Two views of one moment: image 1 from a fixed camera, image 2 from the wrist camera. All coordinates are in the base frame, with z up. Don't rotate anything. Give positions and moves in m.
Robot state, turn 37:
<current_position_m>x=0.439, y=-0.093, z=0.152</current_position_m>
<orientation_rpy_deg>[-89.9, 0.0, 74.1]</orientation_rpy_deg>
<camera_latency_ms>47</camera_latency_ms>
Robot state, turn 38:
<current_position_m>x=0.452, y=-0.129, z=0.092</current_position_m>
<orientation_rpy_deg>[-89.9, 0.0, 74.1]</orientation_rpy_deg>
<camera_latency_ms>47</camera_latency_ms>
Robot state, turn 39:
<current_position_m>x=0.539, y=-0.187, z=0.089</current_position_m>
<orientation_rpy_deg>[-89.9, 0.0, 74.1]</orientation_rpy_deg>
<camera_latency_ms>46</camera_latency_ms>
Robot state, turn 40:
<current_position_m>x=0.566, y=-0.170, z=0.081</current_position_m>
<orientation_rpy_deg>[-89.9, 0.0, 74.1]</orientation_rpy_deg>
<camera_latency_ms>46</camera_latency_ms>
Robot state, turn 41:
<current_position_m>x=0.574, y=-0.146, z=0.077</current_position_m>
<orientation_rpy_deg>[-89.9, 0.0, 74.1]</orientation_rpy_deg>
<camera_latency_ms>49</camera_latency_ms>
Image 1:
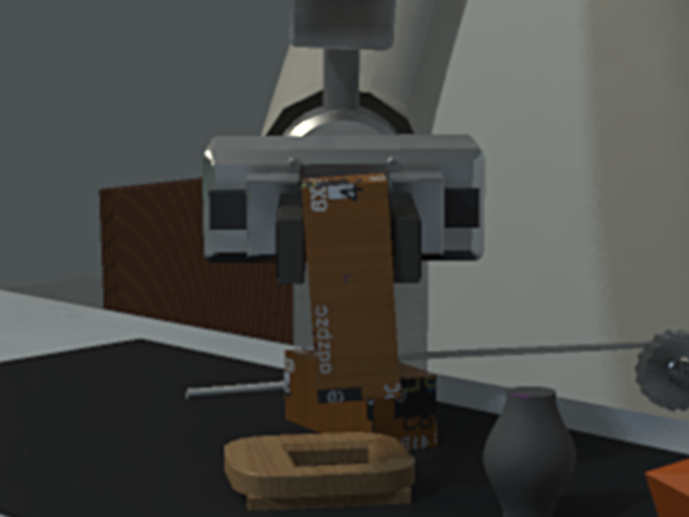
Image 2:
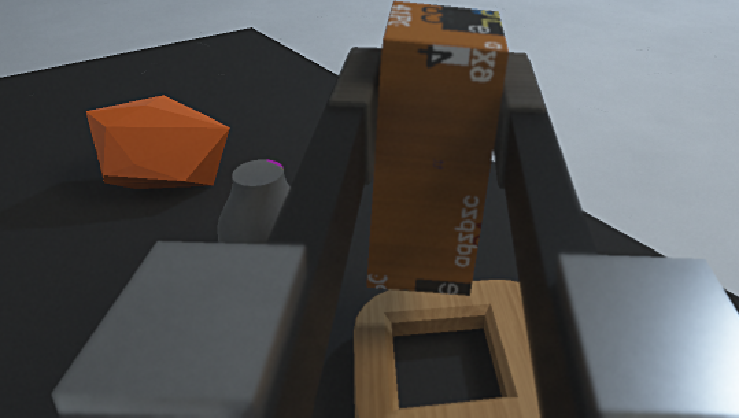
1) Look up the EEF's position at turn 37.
x=0.439, y=-0.093, z=0.152

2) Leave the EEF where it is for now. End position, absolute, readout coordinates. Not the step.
x=0.574, y=-0.146, z=0.077

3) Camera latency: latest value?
49 ms
